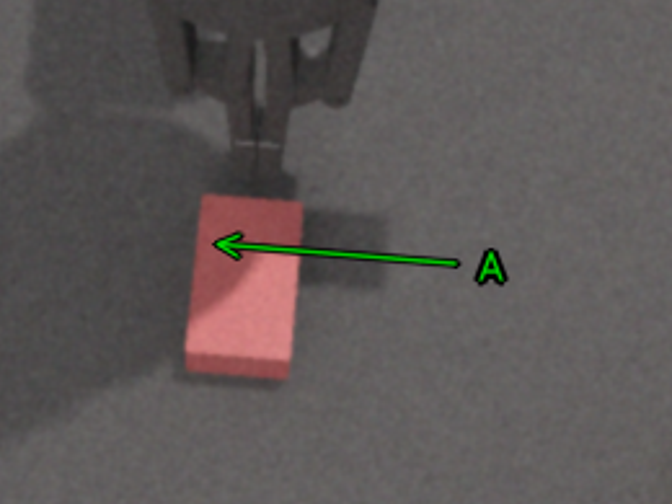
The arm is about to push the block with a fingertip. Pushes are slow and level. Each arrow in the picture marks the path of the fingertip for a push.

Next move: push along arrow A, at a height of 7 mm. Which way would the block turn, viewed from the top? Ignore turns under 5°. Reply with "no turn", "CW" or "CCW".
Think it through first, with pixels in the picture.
The push goes from (456, 263) to (217, 244).
In the picture, it goes mostly left.
The center of mass is at (245, 286).
The push's line passes above the center of mass.
Pushing left, above the center of mass, turns it counterclockwise.
Answer: CCW
